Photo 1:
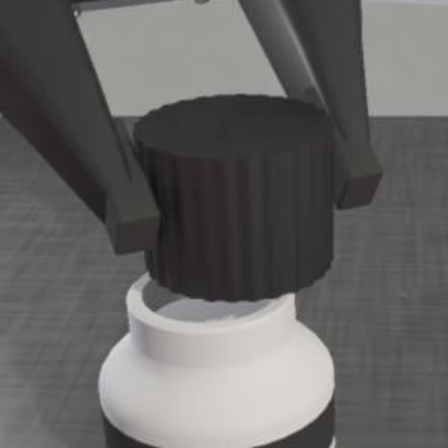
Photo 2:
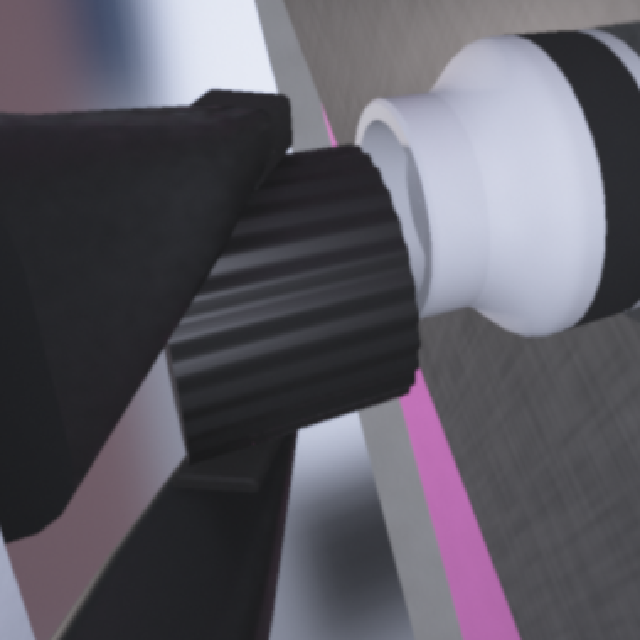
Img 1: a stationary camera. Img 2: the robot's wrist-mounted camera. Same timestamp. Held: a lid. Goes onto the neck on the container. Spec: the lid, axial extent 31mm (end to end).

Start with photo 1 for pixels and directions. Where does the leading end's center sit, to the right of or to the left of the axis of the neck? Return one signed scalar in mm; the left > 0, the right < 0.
-7.0

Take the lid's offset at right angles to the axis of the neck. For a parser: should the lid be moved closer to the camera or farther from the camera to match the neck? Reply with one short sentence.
It should be moved closer to the camera.
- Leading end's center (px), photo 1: (239, 259)
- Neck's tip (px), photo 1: (210, 289)
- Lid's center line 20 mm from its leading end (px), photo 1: (235, 175)
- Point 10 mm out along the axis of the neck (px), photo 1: (207, 248)
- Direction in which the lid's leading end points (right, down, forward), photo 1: [0.01, 0.86, 0.51]
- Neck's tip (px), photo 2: (389, 210)
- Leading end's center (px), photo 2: (372, 269)
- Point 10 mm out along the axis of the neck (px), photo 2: (329, 222)
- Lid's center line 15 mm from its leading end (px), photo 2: (278, 291)
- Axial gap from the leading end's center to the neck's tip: 4.3 mm
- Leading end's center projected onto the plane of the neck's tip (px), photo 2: (397, 264)
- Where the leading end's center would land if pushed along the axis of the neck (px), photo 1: (240, 276)
